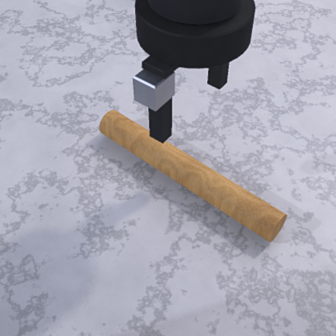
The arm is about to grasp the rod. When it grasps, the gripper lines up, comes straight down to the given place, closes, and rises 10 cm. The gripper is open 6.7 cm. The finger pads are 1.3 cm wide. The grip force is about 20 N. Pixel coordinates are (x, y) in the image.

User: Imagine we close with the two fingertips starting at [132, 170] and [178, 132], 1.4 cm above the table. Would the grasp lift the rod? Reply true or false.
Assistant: true
